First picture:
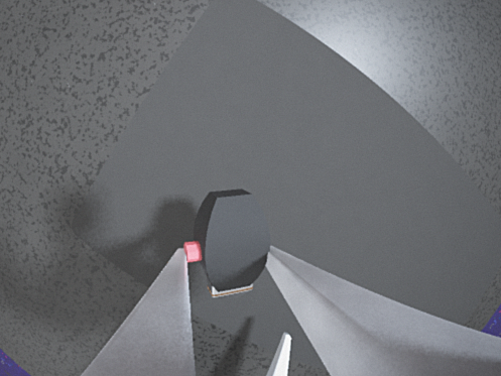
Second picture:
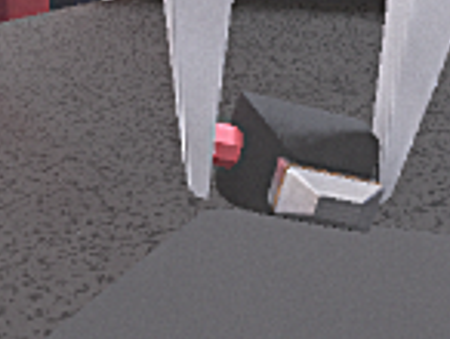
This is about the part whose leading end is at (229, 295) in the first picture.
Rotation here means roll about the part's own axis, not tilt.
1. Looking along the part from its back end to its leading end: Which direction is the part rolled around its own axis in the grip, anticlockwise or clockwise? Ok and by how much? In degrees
10° anticlockwise
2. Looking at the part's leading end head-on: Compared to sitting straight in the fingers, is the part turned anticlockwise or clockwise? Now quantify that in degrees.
10° clockwise
